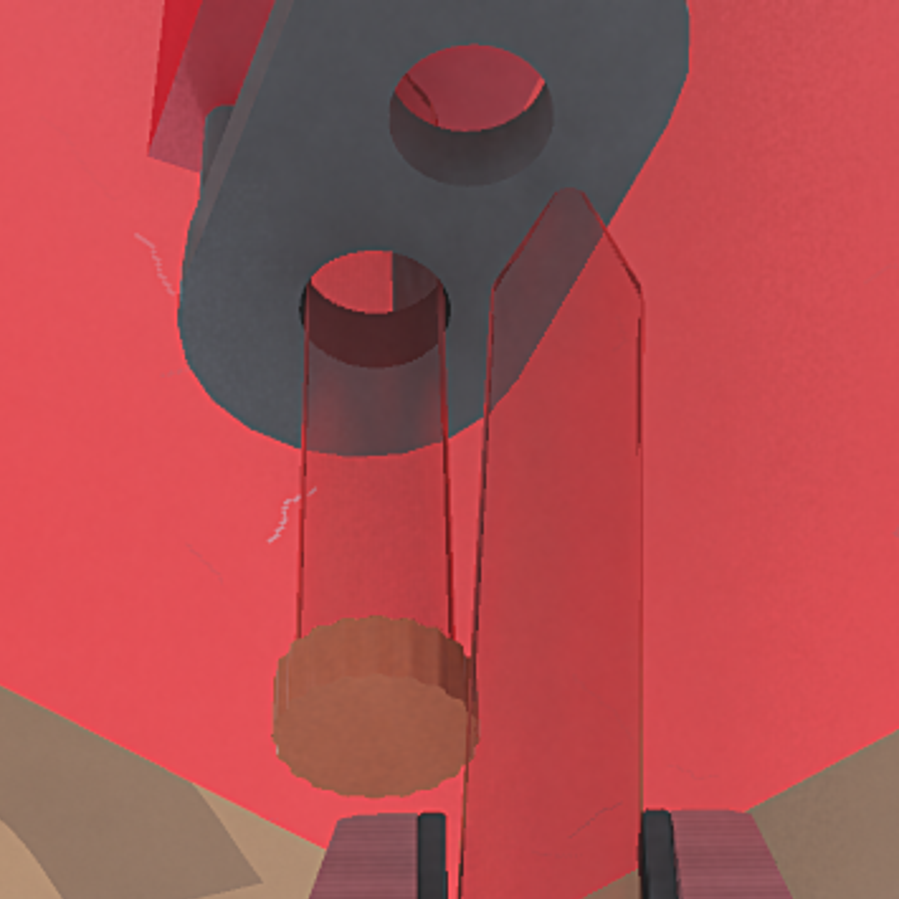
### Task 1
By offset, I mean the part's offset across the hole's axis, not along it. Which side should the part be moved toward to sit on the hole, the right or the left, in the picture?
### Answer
left

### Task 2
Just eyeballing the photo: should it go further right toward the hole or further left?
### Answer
It should go further left.

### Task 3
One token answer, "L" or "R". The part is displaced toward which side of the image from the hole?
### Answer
R

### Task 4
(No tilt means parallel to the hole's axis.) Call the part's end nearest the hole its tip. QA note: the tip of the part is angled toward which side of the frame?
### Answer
Right

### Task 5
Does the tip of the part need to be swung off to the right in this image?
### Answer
No.

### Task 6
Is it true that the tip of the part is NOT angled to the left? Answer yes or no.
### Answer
yes

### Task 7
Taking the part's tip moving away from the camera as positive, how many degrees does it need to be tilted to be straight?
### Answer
7°

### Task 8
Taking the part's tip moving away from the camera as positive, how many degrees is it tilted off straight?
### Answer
-7°

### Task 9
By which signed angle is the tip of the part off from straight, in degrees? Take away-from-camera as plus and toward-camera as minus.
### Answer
-7°

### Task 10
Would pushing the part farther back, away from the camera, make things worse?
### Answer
Yes
